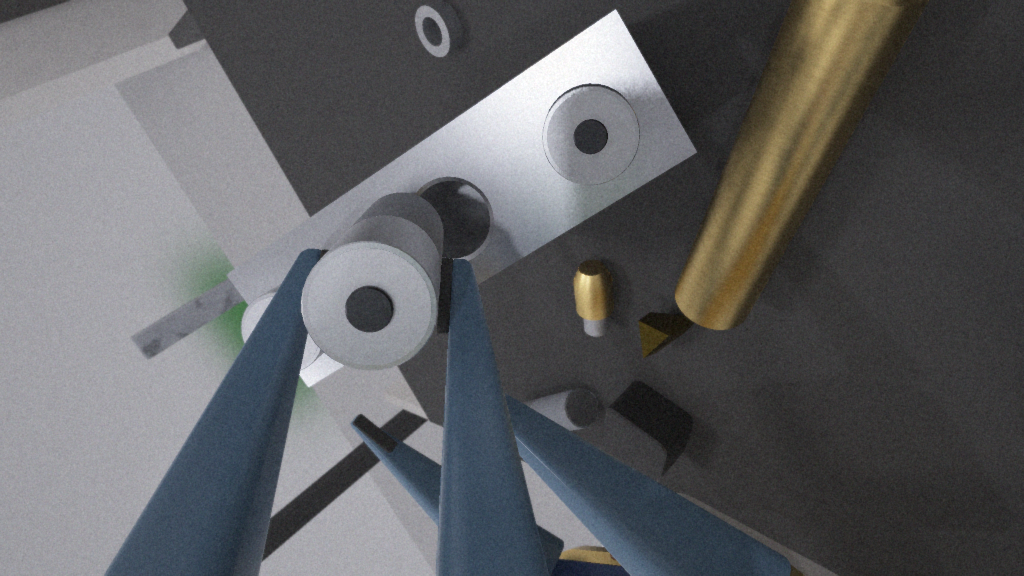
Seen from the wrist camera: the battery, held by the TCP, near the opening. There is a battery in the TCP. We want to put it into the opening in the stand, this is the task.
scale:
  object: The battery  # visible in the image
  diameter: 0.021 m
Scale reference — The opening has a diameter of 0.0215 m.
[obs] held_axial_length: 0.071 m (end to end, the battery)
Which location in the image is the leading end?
[402, 233]
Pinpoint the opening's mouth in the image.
[450, 220]
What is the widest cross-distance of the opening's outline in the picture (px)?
79
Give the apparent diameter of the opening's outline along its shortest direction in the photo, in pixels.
76
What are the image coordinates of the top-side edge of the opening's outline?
[449, 181]
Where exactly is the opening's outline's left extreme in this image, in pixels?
[412, 220]
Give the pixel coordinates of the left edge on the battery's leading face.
[361, 233]
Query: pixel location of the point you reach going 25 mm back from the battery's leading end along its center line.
[394, 251]
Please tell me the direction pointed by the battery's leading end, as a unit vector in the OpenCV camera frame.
[-0.09, -0.25, 0.97]
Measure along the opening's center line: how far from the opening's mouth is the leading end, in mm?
Can't tell exactly from nearly end-on: roughly 0 to 19 mm. A look from the side would settle it.
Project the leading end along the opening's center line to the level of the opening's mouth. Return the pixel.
[414, 225]
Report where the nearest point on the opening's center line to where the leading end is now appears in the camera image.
[441, 228]
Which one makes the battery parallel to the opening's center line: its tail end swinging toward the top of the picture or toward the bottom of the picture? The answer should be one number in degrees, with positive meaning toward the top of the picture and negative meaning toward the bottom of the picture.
-1
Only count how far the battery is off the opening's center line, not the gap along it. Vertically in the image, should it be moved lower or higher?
Higher
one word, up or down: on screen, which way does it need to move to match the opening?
up
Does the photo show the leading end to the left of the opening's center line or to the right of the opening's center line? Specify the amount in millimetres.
10 mm left
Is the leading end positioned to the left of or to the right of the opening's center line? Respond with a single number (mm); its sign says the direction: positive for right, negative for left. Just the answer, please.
-10
